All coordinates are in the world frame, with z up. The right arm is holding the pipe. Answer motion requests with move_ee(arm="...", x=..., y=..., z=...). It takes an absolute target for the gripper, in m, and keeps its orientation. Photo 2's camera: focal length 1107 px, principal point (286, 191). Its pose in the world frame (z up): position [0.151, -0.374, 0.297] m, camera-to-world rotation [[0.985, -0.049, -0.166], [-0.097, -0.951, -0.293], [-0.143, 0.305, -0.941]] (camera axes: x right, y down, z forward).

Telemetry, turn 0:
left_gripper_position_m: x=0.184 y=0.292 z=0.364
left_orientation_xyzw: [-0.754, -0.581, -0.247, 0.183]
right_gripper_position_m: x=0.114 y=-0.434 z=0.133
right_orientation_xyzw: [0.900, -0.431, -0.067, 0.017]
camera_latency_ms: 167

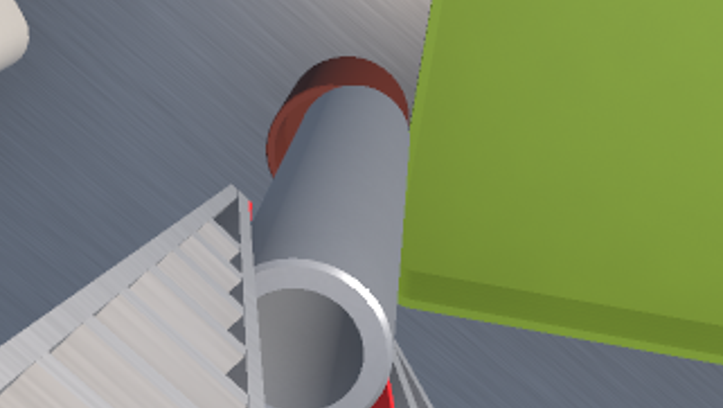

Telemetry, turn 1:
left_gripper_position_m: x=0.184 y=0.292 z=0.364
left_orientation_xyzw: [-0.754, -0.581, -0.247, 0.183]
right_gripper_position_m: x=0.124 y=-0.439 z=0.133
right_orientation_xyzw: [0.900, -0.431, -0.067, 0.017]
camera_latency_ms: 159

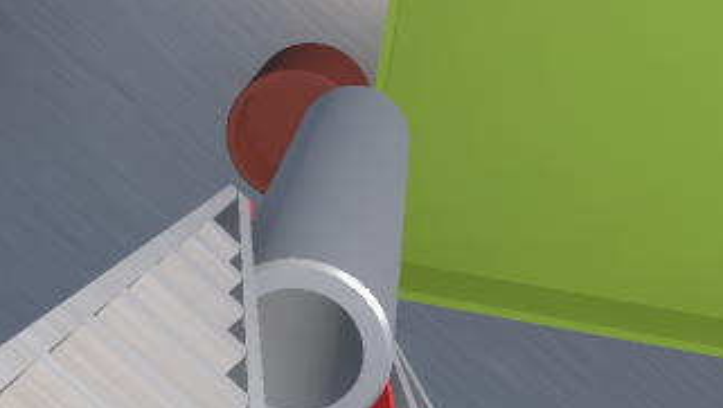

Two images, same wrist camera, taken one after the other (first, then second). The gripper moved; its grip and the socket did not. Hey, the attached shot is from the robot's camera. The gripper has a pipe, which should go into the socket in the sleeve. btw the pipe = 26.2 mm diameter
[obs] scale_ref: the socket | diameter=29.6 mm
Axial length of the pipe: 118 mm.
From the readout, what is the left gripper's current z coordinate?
0.364
